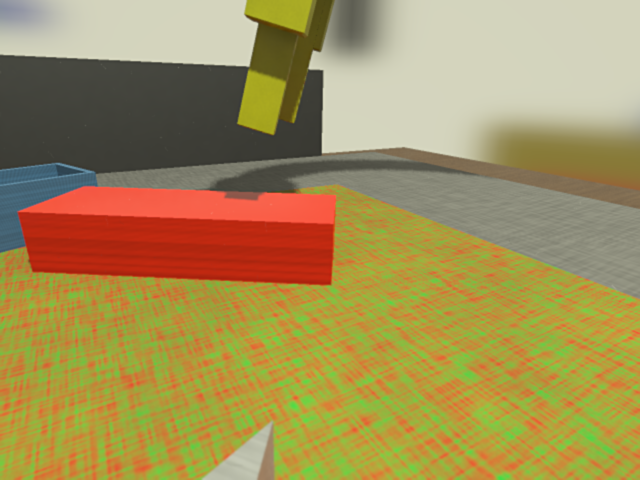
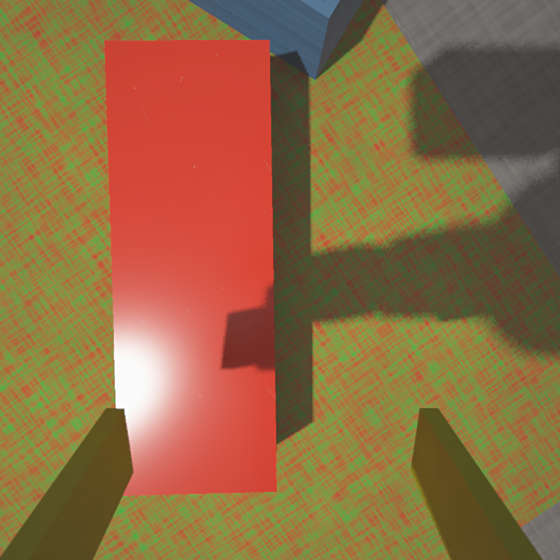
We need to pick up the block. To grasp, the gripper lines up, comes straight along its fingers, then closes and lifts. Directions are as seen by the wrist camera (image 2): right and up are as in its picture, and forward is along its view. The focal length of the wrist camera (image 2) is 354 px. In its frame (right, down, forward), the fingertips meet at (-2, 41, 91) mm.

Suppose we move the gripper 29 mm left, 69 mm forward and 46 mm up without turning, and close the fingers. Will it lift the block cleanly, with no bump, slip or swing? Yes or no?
Yes
